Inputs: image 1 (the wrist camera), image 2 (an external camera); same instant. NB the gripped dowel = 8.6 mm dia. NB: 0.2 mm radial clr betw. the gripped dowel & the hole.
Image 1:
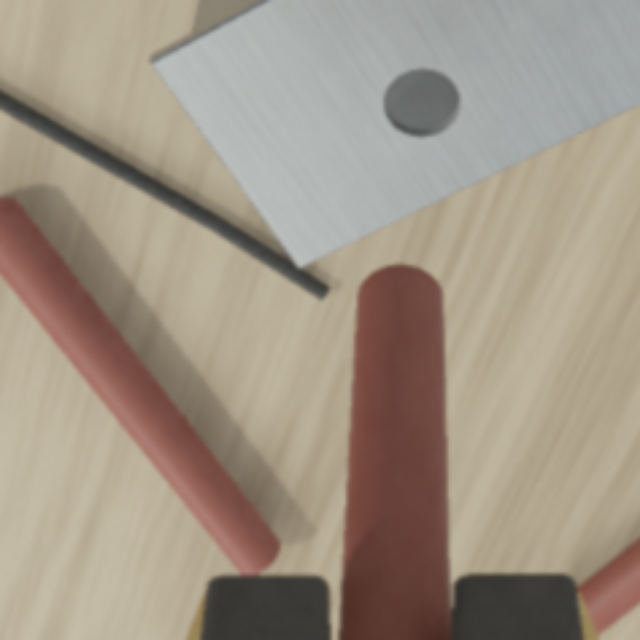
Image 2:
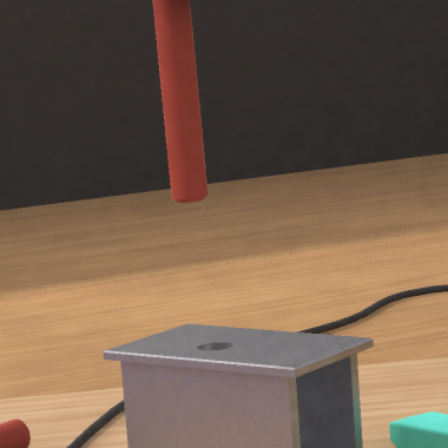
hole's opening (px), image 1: (421, 103)
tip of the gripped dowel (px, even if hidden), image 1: (400, 294)
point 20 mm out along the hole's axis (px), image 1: (424, 192)
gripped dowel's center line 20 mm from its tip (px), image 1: (398, 425)
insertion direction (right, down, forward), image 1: [0.02, -0.57, 0.82]
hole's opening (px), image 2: (215, 346)
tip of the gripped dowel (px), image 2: (190, 200)
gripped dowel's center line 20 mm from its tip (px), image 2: (182, 115)
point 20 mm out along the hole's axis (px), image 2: (209, 263)
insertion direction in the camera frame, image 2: [0.06, 0.98, 0.19]
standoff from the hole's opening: 35.2 mm
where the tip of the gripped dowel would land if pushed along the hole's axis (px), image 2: (201, 346)
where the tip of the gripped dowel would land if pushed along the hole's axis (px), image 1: (399, 122)
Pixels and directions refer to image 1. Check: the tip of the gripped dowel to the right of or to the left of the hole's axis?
left
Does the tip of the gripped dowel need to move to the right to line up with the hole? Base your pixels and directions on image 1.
yes
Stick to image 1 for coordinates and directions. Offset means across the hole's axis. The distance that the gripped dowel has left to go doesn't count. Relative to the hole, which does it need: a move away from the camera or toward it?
toward
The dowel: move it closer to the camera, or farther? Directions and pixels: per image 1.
Closer
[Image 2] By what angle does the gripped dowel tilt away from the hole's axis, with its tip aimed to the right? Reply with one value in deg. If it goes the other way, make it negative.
1
